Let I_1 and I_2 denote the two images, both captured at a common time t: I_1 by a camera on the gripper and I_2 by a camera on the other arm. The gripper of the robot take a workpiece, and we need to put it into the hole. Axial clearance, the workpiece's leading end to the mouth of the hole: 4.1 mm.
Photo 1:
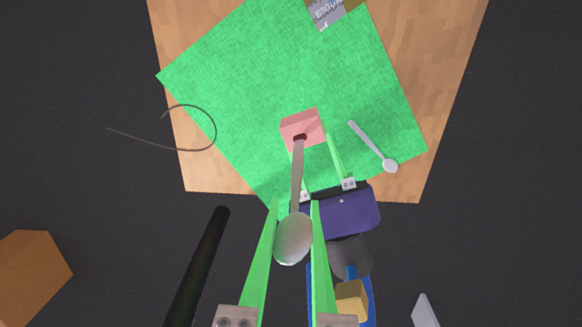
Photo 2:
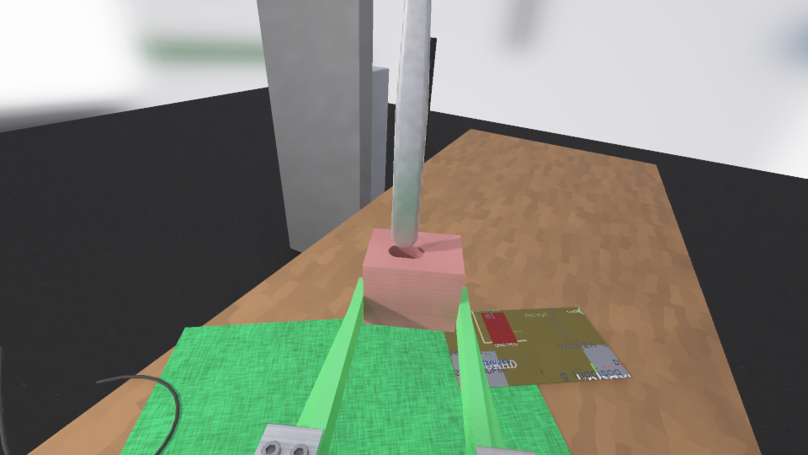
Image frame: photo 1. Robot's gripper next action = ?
It's lined up and straight, so slide it straight in.
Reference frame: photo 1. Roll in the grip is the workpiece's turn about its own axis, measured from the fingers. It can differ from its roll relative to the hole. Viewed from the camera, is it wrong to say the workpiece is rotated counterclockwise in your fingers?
No
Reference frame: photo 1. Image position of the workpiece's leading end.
(299, 140)
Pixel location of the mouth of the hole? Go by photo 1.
(299, 138)
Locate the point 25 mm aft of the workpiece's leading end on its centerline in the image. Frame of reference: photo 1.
(298, 150)
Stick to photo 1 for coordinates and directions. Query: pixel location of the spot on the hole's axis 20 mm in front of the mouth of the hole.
(299, 145)
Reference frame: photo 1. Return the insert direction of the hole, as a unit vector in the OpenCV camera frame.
[0.06, -0.48, 0.88]
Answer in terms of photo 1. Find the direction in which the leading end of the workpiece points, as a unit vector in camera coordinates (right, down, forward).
[0.06, -0.48, 0.88]
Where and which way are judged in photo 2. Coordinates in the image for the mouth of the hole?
(406, 251)
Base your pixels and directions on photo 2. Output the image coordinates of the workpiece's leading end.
(403, 245)
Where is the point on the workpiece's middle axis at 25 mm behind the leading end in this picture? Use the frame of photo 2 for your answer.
(406, 196)
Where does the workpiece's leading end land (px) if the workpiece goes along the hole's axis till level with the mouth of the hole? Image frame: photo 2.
(403, 252)
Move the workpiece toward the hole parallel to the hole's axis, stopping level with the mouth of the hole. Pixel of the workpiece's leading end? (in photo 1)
(299, 139)
